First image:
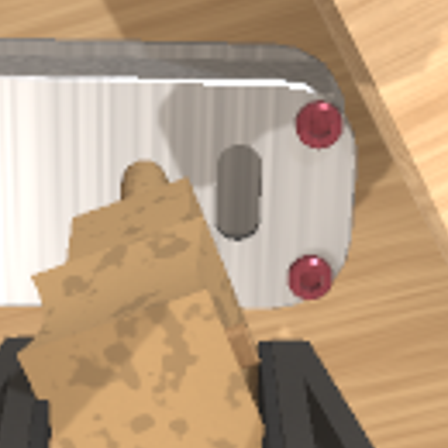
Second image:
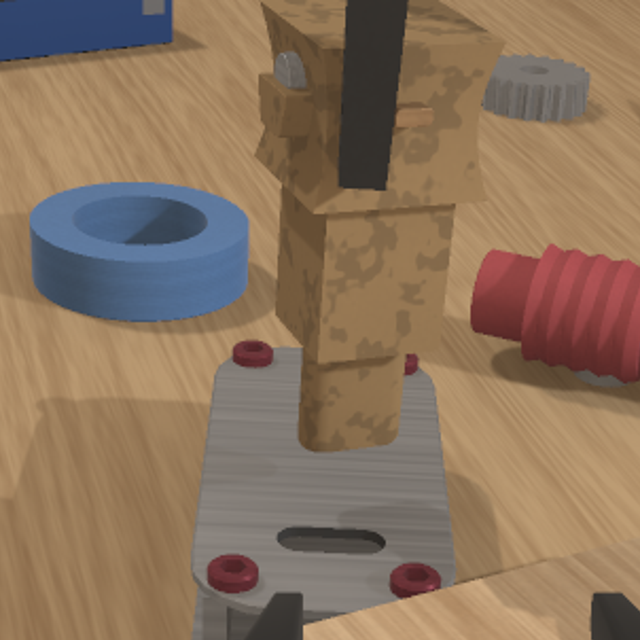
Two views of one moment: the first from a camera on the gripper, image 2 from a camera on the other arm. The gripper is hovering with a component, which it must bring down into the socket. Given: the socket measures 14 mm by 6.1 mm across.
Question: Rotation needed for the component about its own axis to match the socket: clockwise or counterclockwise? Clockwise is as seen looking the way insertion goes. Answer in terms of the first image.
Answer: clockwise

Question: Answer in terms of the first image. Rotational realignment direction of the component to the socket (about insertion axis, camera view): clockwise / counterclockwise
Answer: clockwise

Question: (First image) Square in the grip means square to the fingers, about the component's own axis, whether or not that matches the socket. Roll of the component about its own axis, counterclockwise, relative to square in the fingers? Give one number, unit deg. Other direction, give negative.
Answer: 22

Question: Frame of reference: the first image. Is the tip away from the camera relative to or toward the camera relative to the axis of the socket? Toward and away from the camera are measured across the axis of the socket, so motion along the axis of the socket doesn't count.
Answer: toward
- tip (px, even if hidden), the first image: (155, 206)
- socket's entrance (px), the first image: (238, 193)
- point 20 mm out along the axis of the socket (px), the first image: (245, 257)
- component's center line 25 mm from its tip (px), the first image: (153, 292)
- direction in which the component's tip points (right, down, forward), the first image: [-0.04, -0.43, 0.90]
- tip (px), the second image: (347, 439)
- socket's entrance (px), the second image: (331, 540)
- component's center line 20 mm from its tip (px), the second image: (359, 294)
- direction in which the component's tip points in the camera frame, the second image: [-0.07, 0.81, 0.58]
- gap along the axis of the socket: 8.7 mm
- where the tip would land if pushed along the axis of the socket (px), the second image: (343, 497)
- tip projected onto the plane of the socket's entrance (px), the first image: (155, 180)

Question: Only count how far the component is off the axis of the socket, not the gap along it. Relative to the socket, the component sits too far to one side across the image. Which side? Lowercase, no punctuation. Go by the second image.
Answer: right

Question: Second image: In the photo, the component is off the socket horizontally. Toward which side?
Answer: The right side
